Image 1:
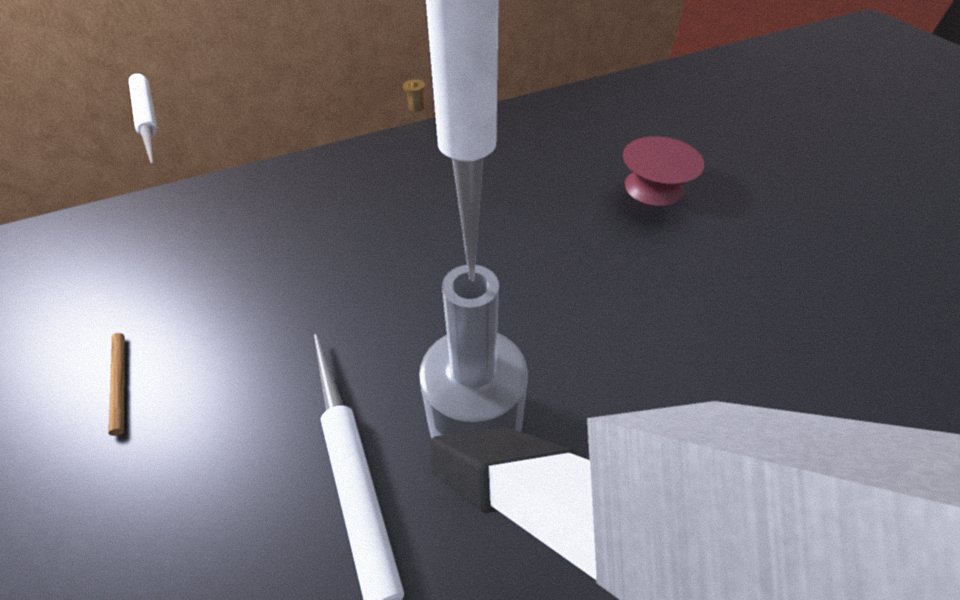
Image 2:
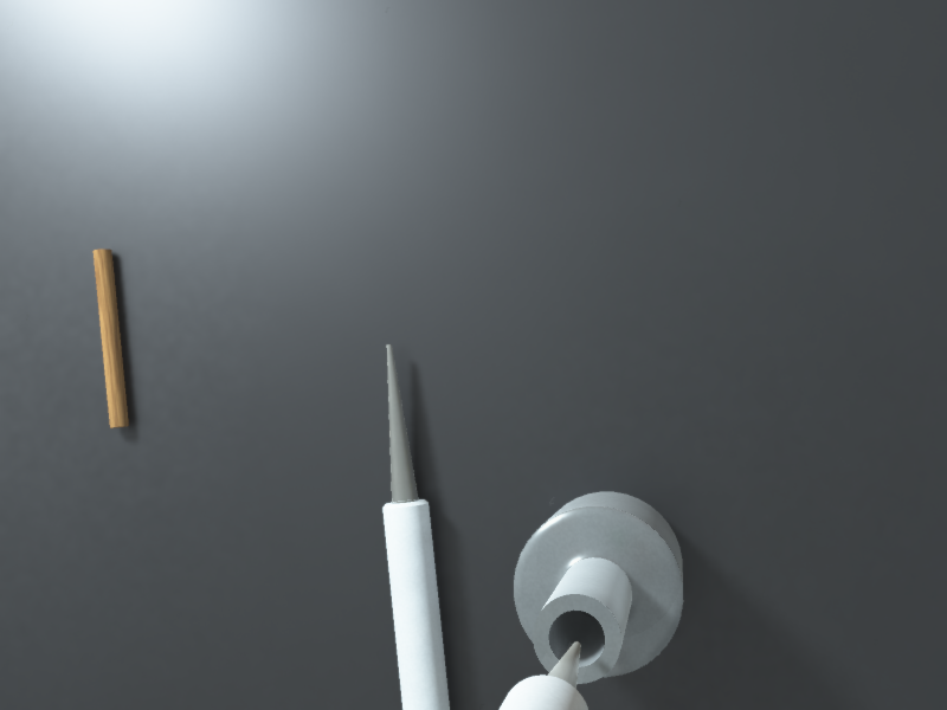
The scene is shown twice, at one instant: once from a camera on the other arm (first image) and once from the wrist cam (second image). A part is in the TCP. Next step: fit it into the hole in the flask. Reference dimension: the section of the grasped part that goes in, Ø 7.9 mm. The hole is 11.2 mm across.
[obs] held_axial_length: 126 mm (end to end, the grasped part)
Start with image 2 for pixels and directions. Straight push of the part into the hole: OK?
Yes. It's lined up and straight, so slide it straight in.
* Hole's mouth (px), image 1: [470, 285]
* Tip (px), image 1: [471, 279]
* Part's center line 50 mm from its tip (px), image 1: [467, 133]
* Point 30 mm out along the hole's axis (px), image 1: [467, 210]
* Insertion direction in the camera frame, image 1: [0.01, 0.64, 0.77]
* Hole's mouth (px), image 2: [576, 638]
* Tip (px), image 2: [577, 645]
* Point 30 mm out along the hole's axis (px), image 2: [559, 679]
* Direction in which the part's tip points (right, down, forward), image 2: [0.20, 0.05, 0.98]
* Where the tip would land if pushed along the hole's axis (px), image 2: [578, 641]
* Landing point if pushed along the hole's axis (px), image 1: [472, 286]
